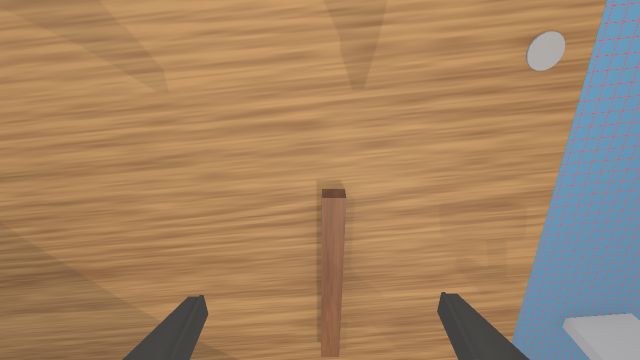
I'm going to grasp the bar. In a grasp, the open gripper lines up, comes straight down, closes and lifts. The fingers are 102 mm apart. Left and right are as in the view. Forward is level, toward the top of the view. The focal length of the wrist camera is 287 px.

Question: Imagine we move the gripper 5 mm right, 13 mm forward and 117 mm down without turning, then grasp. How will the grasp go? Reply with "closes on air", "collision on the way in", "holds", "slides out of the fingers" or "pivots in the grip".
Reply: closes on air
